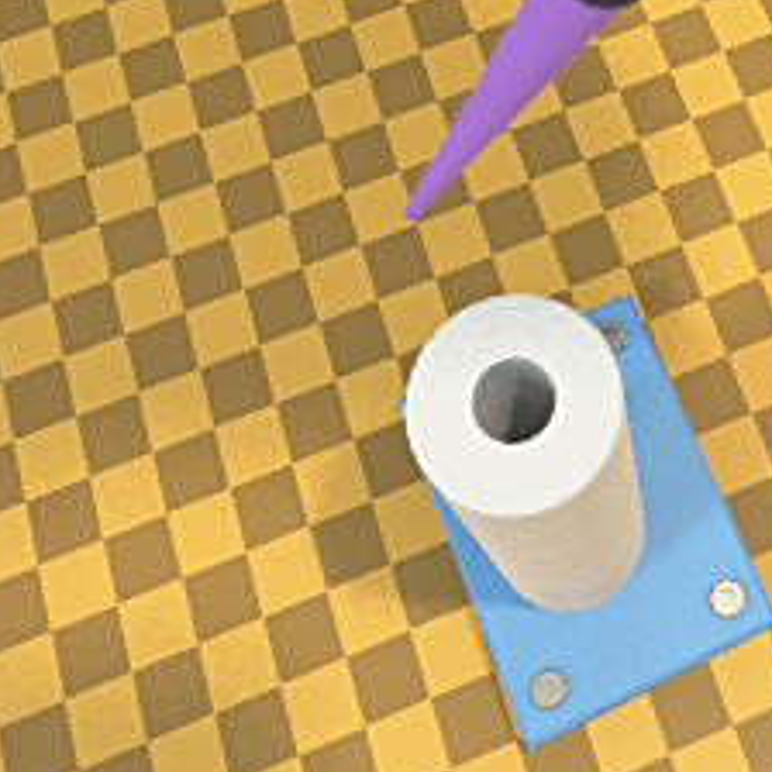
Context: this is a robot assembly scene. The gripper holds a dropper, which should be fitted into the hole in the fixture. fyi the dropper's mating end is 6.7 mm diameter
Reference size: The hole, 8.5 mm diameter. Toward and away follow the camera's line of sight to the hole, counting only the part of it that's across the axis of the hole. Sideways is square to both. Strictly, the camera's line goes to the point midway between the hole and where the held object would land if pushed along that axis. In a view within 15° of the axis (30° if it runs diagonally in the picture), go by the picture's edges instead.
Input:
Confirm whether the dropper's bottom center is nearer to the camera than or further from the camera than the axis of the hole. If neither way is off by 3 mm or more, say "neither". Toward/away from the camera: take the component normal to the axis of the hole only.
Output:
Further
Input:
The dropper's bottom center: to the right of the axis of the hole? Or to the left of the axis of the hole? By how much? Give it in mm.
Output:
Left, 1.7 mm
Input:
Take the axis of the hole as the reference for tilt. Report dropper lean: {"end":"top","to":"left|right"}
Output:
{"end":"top","to":"right"}
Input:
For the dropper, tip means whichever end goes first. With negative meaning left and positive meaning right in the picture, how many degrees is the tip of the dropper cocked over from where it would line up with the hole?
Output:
-25°
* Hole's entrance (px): [513, 400]
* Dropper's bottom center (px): [410, 213]
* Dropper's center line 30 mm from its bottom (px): [522, 66]
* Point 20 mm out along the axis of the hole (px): [492, 350]
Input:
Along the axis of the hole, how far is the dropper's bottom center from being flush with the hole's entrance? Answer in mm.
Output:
Can't tell exactly when looking along the axis: probably 6 to 24 mm. A look from the side would settle it.
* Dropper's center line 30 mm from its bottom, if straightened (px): [350, 85]
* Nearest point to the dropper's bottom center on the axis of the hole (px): [491, 347]
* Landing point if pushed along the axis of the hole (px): [441, 279]
